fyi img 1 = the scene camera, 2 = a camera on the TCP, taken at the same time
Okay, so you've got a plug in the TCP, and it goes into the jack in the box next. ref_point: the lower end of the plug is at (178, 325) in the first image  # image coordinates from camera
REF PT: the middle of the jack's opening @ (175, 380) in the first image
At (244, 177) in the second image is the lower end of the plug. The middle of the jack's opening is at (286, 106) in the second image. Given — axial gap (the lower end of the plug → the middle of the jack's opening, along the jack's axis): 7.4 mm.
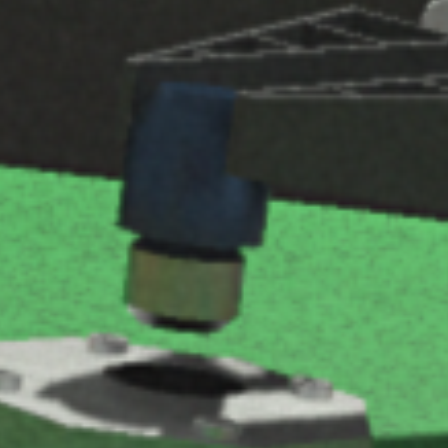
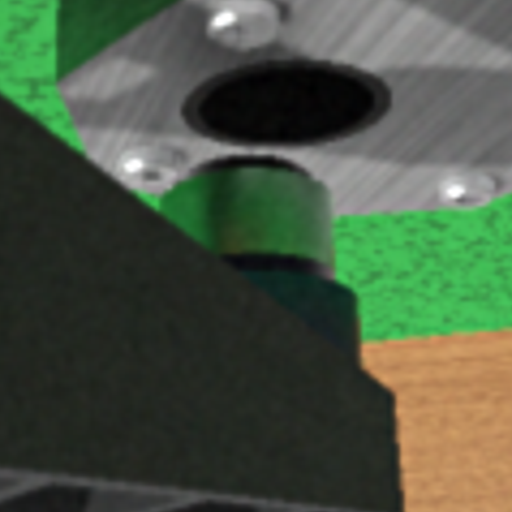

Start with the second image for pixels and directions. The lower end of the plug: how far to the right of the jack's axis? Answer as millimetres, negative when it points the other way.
-5
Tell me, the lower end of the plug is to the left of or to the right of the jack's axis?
Left
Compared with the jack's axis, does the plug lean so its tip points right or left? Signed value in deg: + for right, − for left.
1
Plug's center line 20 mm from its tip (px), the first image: (195, 194)
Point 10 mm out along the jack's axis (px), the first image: (184, 315)
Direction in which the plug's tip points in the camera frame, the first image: [-0.14, 0.97, 0.18]
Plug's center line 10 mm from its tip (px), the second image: (247, 268)
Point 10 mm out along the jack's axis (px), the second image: (291, 194)
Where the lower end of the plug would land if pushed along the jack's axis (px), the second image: (242, 112)
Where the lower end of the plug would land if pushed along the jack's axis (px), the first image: (171, 373)
